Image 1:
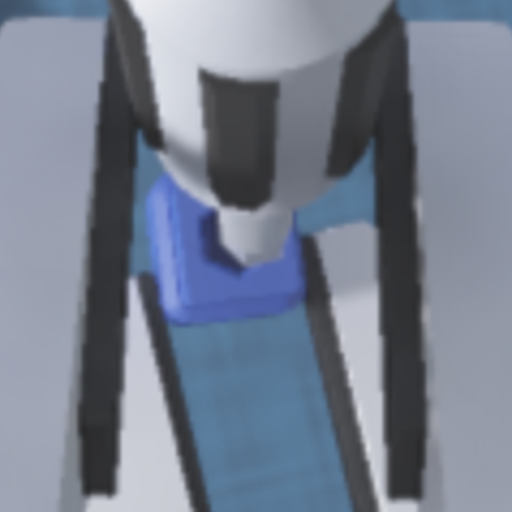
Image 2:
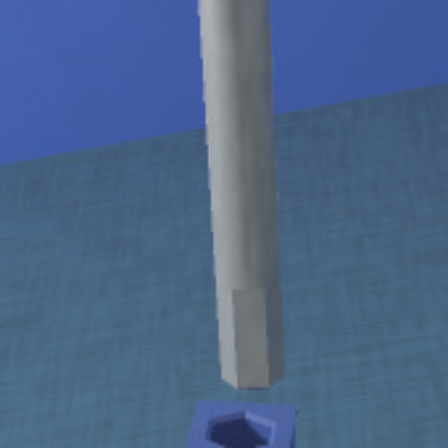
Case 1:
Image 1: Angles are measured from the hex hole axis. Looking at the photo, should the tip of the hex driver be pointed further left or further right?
It should be pointed further left.
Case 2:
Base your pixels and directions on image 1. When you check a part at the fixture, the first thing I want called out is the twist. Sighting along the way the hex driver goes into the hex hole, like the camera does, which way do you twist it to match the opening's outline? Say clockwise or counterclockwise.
counterclockwise
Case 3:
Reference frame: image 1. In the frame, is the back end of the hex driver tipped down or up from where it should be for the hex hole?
up
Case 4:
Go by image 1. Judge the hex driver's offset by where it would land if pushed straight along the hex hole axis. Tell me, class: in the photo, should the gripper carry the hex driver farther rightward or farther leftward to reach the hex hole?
It should carry it farther leftward.
